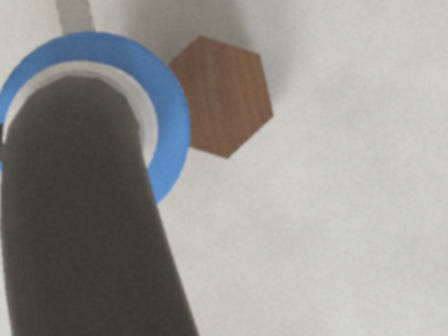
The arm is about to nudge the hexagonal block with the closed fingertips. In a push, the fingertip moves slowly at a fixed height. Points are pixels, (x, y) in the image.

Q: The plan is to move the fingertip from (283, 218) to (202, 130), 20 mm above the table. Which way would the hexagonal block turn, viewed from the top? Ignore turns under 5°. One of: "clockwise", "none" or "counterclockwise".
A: clockwise
